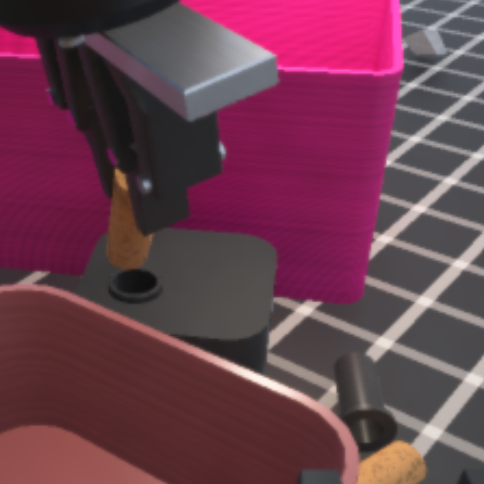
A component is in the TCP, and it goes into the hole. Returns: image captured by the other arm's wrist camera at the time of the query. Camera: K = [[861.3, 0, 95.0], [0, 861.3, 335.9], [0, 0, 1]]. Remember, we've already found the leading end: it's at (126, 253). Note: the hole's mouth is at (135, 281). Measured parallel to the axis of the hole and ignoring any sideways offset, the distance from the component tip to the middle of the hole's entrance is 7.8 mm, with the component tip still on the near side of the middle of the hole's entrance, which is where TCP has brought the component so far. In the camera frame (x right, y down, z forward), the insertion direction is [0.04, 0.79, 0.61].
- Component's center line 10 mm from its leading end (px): (130, 230)
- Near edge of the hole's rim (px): (135, 294)
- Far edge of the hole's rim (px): (134, 269)
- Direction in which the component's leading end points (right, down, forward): [-0.08, 0.53, 0.84]
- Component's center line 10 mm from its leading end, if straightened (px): (126, 221)
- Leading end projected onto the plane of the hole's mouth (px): (127, 276)
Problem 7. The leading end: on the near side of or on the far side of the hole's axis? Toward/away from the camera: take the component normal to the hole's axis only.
Far side
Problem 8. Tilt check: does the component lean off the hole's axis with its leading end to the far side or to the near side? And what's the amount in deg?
20° to the far side
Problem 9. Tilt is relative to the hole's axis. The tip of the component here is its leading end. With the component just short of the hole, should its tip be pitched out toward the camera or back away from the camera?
Out toward the camera
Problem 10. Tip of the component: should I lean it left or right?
Right.
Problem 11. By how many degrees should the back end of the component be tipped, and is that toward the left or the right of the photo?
7°, toward the left.
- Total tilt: 21°
